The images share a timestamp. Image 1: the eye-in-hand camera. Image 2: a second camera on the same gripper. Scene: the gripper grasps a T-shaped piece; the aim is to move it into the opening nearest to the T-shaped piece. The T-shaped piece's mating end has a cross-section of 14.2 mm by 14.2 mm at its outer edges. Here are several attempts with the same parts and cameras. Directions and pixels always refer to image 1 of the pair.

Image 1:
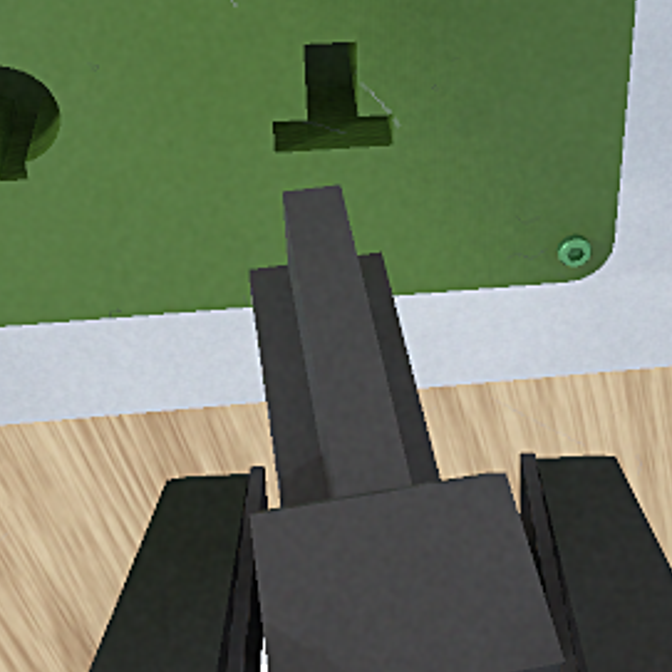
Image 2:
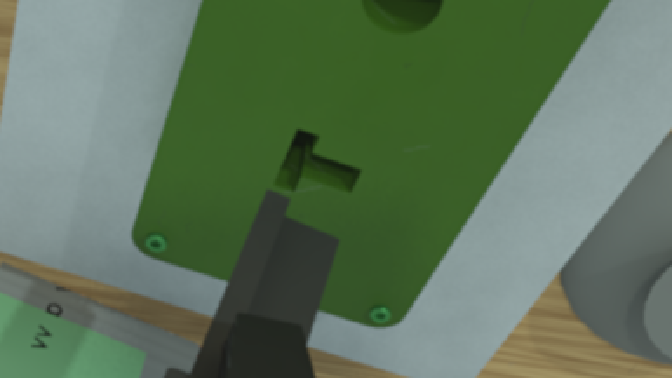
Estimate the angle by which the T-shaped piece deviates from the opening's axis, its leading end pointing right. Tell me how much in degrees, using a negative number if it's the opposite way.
-4.0

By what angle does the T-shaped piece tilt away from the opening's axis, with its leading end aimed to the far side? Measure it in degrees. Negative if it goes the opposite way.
-7.5

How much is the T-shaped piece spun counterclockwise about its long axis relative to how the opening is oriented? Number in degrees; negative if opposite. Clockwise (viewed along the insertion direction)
0.7

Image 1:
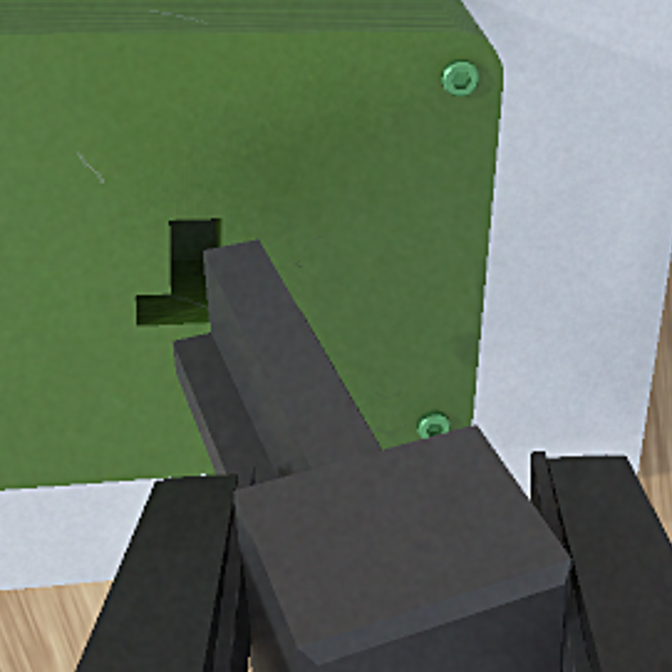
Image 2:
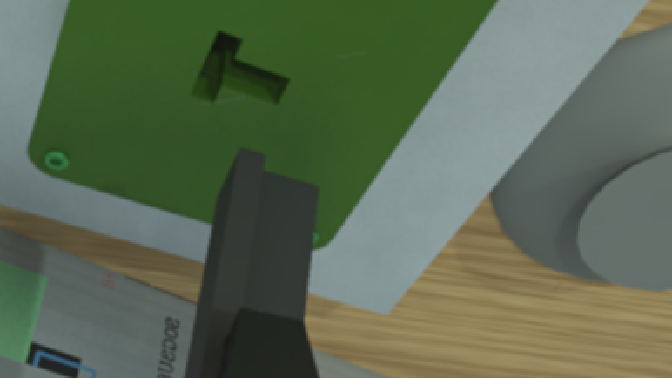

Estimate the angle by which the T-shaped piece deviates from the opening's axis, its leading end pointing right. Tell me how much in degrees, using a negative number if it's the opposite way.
-11.2

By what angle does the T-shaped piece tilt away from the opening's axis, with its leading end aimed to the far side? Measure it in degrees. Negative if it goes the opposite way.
-1.3

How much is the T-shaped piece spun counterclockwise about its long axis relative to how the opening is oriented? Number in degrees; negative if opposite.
4.7

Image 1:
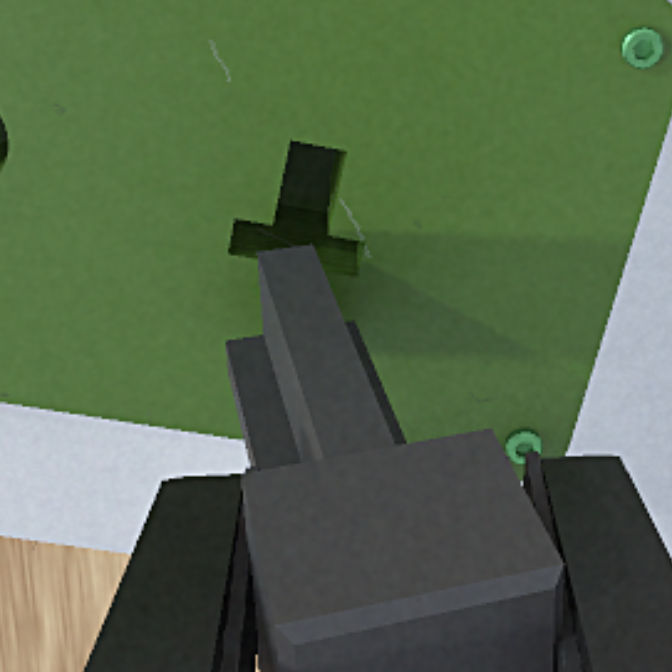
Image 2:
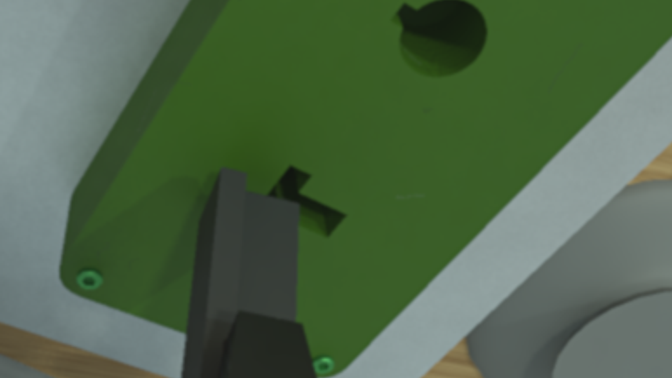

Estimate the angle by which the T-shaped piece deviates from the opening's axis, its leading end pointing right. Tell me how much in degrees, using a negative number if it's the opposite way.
-11.9

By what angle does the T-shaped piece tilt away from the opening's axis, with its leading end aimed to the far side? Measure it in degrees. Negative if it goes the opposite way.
-1.0

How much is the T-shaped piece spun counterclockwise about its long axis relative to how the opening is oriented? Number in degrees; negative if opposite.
14.4
